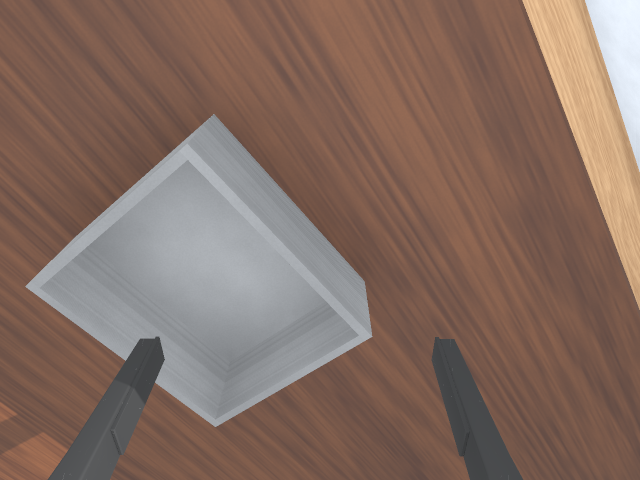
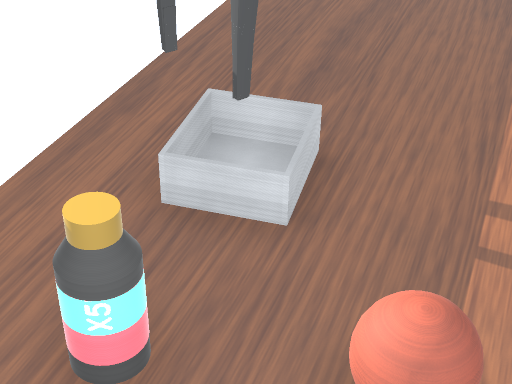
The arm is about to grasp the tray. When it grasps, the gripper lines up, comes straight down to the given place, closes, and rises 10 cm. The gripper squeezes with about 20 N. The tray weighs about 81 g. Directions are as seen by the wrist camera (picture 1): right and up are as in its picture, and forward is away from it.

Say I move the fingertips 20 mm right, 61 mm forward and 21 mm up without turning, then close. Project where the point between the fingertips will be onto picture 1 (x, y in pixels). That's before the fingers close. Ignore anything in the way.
(345, 272)

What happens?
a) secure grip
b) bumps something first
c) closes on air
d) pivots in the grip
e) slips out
a

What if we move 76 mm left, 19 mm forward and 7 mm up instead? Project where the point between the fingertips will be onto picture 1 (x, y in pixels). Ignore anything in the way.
(99, 319)

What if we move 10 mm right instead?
(327, 348)

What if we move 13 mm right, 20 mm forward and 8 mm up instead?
(333, 315)

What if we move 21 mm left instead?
(236, 348)

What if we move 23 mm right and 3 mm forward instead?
(363, 345)

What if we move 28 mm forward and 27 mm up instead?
(300, 264)

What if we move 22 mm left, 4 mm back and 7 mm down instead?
(230, 370)
